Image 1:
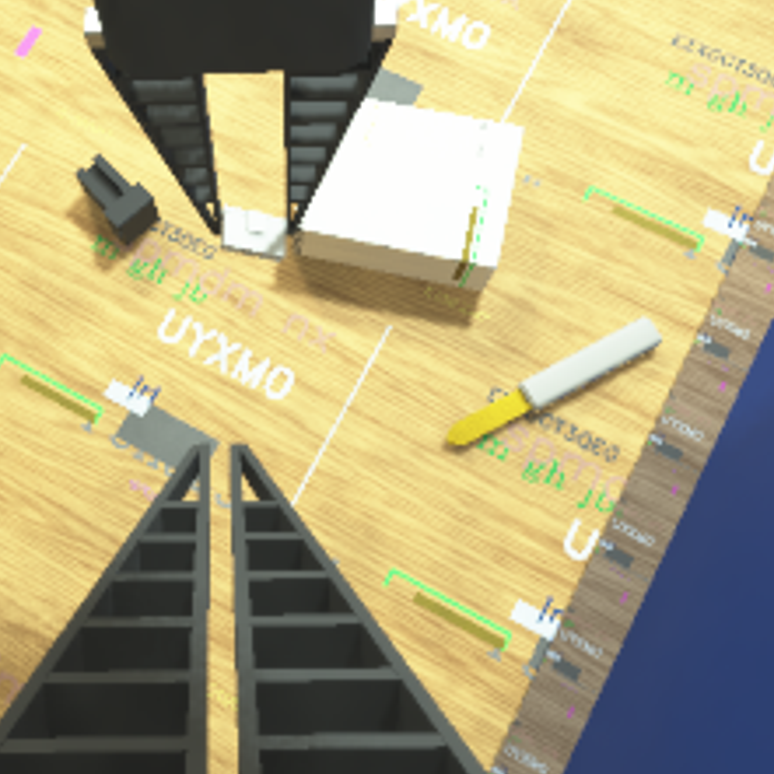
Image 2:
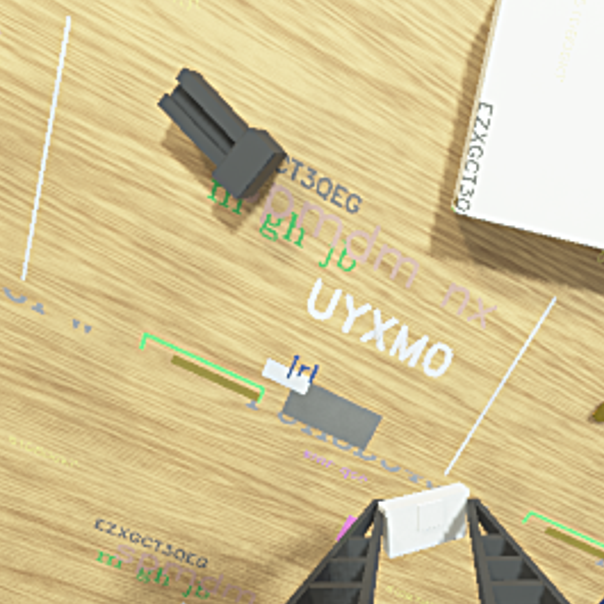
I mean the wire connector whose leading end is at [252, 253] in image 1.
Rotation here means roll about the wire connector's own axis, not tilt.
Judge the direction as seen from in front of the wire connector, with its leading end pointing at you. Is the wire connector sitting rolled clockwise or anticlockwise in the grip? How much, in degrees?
clockwise, 26°
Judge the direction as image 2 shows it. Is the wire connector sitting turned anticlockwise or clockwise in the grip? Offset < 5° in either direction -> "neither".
anticlockwise
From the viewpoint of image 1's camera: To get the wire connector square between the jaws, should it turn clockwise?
no
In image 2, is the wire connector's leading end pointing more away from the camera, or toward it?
away
